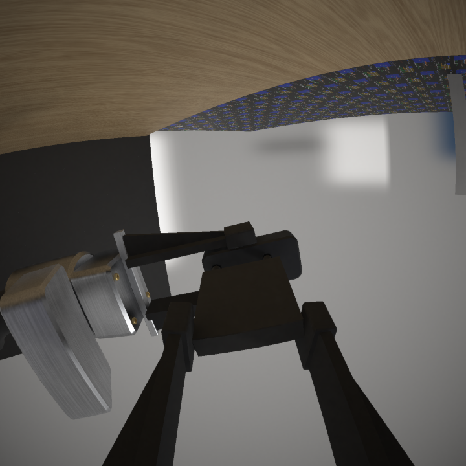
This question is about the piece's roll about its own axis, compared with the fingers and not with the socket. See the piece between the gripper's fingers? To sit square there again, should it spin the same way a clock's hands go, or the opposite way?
It should spin the same way as a clock's hands, by 14°.

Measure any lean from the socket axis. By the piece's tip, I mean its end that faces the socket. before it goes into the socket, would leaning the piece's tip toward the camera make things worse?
yes

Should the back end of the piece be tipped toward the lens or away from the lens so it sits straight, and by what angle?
Toward the lens, 7°
